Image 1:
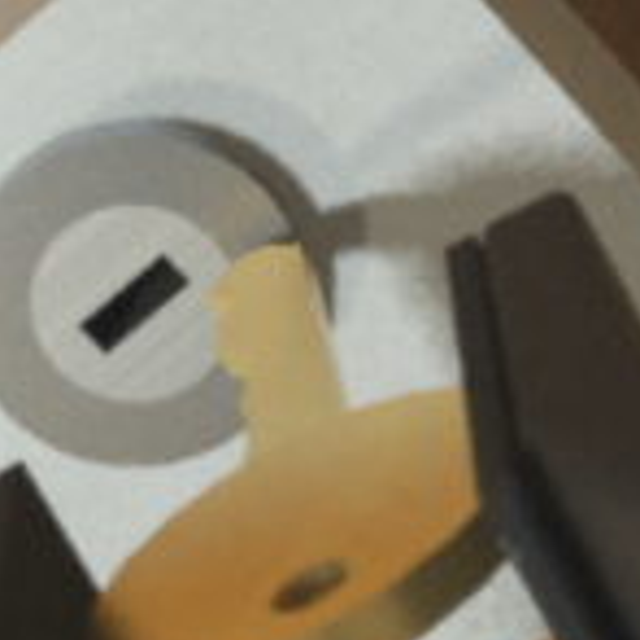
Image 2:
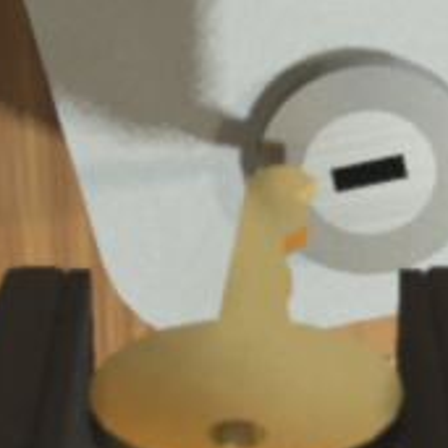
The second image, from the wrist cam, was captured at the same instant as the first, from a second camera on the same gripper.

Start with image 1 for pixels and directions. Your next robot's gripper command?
Swing the grasped key's rear end 3° to the left, pivoting on its tip. Roll it 13° anticlockwise, as seen from its rear end. Move the grasped key 7 mm to the left and 3 mm away from the viewer. Then slide it straight in.
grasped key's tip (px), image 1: [256, 266]
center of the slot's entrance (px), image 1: [134, 304]
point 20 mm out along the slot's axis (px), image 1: [125, 433]
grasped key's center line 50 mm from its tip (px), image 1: [327, 616]
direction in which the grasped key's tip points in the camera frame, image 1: [-0.06, -0.26, 0.96]
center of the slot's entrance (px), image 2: [369, 173]
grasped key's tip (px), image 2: [284, 174]
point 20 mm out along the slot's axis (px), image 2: [376, 265]
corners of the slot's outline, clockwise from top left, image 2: [329, 168], [403, 152], [408, 177], [335, 193]
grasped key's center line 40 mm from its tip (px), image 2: [248, 385]
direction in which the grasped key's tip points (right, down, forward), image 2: [0.11, -0.46, 0.88]
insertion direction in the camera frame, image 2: [0.05, -0.46, 0.89]
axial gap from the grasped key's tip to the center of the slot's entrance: 2 mm
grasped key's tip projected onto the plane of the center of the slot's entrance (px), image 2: [284, 165]
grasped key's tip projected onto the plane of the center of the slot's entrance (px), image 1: [256, 254]
